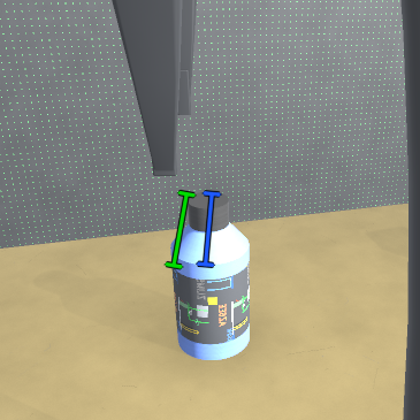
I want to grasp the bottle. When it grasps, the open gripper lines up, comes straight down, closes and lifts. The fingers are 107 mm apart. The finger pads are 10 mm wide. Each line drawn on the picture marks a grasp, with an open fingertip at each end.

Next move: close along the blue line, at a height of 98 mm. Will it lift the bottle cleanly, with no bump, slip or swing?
Yes.
